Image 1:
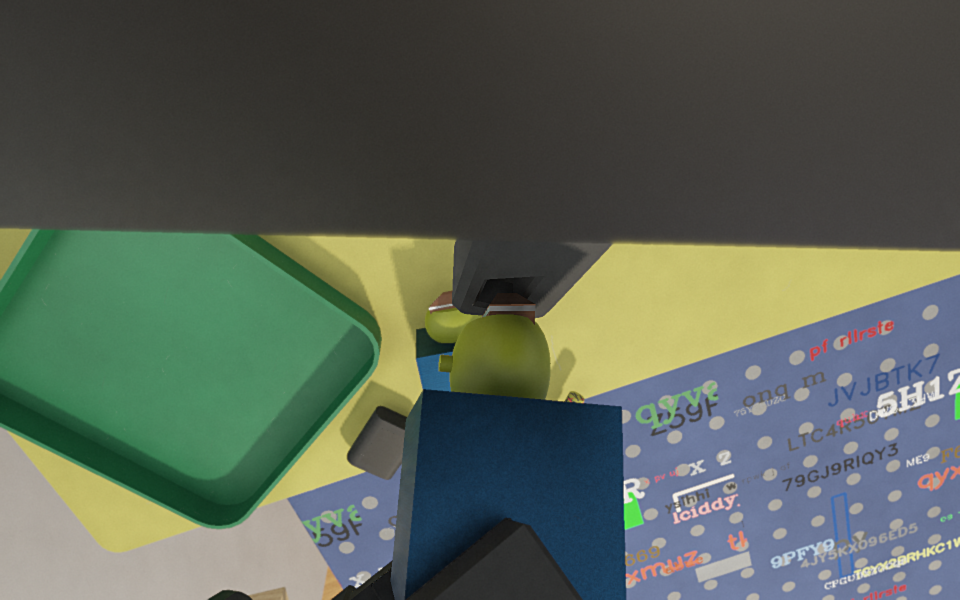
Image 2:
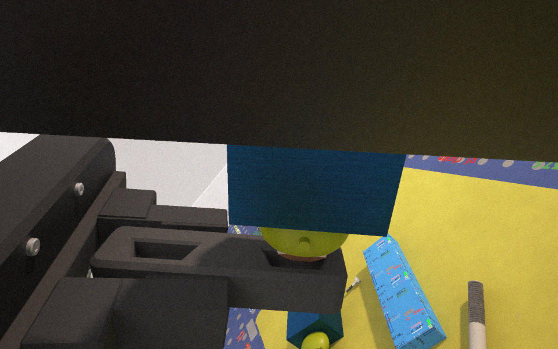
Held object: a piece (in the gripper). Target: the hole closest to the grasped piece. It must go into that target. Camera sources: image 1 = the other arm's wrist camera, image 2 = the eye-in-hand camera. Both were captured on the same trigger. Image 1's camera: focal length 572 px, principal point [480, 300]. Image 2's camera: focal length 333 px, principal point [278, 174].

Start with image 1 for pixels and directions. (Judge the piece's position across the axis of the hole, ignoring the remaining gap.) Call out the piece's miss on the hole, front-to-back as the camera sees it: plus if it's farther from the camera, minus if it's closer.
+1.9 mm
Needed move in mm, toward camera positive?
1.9 mm
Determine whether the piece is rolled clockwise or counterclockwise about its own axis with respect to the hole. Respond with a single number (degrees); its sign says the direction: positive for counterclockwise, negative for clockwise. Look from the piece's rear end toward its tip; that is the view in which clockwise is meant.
-2
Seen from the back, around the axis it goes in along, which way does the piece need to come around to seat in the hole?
Counterclockwise
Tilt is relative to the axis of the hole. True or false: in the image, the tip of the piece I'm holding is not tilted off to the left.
True
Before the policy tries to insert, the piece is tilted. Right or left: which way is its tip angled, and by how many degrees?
Right, 2 degrees
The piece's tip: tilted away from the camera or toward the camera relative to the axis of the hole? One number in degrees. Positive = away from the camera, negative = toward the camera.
+1
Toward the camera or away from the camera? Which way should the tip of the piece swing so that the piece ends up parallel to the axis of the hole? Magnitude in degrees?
toward, 1°
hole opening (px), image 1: [503, 295]
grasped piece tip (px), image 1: [502, 299]
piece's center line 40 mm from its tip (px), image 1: [493, 493]
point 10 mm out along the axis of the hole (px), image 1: [503, 340]
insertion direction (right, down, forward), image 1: [0.02, -0.95, 0.30]
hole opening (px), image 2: [295, 258]
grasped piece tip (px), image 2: [301, 257]
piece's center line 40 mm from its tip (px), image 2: [310, 157]
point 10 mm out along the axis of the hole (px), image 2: [297, 235]
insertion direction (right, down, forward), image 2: [-0.06, 0.91, 0.42]
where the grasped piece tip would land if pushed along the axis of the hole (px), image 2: [300, 258]
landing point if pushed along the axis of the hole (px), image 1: [502, 298]
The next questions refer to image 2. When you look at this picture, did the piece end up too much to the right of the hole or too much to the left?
right
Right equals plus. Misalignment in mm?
1.9 mm
